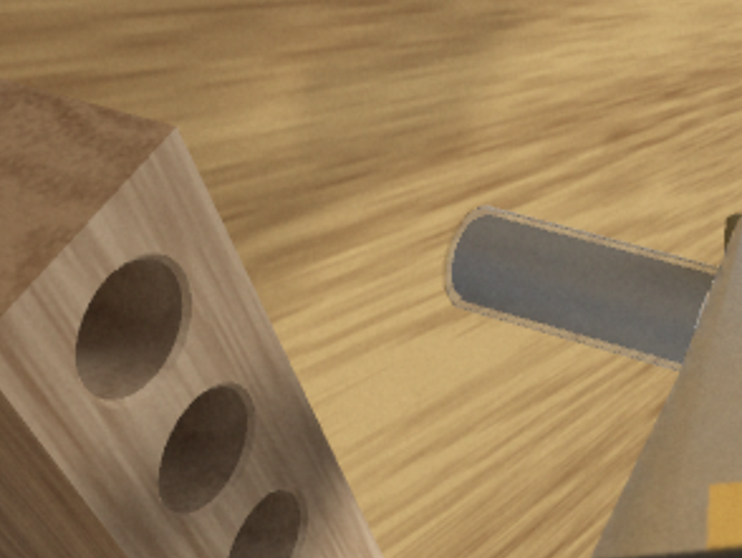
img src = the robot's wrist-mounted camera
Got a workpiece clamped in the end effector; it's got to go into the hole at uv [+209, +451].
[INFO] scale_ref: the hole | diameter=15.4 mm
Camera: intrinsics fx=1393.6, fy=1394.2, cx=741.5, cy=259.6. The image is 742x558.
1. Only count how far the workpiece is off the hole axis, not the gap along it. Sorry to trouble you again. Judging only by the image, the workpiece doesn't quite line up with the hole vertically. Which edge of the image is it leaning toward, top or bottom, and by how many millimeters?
Top, 33.1 mm
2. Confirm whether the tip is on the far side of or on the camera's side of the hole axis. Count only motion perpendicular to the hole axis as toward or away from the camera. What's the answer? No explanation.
far side
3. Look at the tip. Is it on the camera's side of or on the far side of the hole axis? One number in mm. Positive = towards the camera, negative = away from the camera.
-29.7
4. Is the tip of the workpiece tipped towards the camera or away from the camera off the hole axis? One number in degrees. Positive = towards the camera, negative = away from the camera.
0
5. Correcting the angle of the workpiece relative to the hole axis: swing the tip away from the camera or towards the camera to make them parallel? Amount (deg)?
0 degrees
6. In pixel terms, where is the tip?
(468, 255)
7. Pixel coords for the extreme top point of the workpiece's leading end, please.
(483, 210)
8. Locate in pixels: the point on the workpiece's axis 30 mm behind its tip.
(666, 310)
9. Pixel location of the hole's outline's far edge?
(245, 456)
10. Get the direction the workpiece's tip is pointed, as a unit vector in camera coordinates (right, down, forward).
[-0.93, -0.24, 0.28]
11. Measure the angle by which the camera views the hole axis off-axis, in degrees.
57 degrees
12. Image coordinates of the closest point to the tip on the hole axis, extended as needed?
(270, 472)
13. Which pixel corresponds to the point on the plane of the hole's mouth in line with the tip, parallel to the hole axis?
(414, 240)
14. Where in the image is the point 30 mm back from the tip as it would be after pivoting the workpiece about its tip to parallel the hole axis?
(666, 311)
